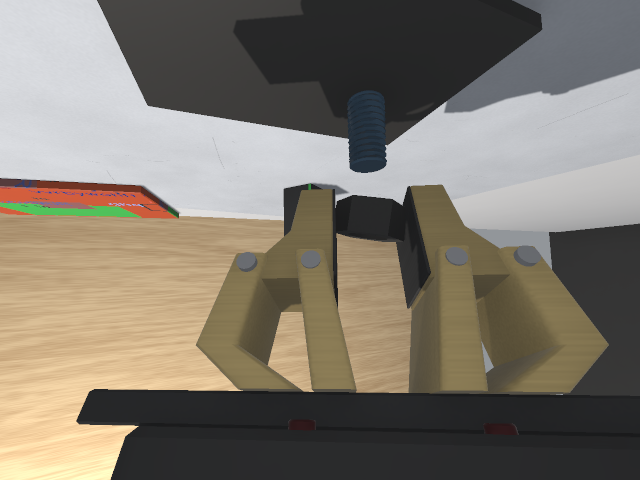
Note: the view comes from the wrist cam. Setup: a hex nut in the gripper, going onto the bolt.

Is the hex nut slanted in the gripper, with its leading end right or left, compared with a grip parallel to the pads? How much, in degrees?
right, 10°
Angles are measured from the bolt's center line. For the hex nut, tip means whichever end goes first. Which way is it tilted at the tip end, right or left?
right
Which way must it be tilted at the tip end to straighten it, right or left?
left
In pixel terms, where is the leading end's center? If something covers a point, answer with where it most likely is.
[371, 204]
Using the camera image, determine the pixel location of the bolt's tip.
[367, 166]
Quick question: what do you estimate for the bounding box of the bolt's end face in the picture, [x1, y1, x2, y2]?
[349, 159, 386, 173]
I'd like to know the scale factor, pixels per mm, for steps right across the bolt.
3.2
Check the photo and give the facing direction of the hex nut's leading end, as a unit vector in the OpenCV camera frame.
[0.15, -0.99, 0.05]
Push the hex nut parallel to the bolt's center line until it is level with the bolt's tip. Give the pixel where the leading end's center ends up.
[370, 167]
